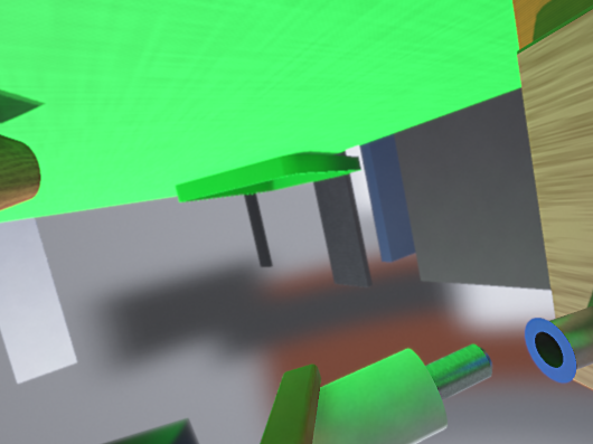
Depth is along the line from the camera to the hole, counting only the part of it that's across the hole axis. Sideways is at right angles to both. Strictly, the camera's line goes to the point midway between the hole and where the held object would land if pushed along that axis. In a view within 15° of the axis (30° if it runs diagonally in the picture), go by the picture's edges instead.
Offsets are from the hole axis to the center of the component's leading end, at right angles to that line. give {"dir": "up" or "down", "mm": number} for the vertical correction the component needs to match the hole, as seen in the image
{"dir": "down", "mm": 1.9}

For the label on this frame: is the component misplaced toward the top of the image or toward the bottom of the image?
Top

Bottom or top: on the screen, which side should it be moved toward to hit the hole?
bottom

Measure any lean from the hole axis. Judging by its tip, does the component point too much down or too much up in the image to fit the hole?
up

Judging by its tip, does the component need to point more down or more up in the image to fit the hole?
down

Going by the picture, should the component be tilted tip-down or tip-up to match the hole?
tip-down

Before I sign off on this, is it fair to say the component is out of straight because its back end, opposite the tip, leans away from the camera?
Yes

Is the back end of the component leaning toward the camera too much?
No
